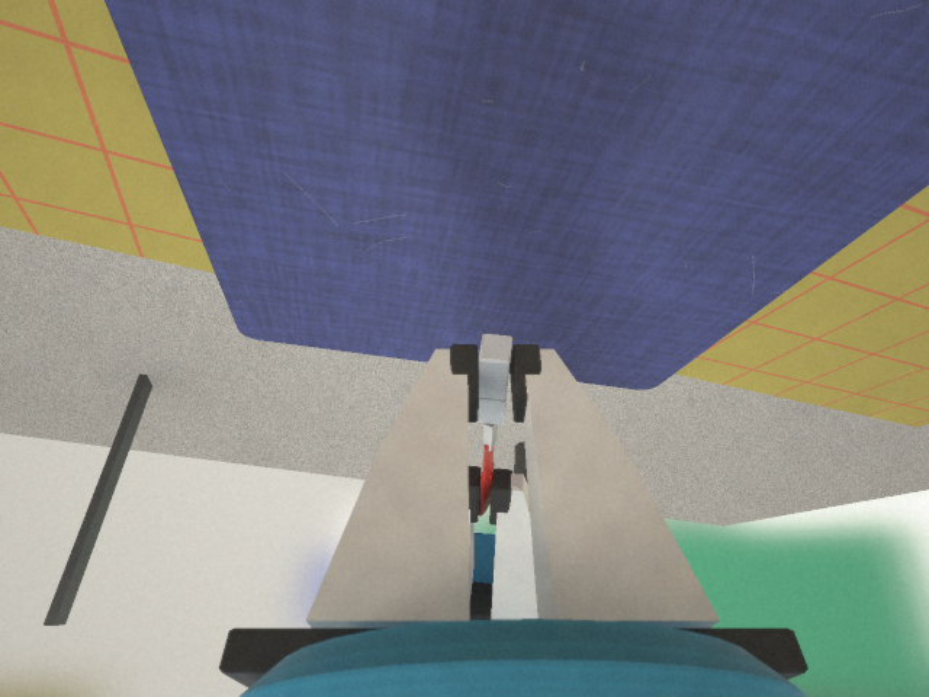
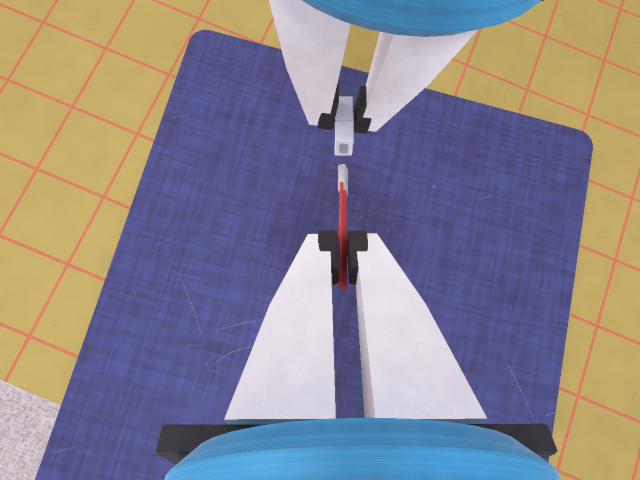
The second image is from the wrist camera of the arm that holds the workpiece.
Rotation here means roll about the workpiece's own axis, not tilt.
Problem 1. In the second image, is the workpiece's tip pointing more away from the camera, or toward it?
Away
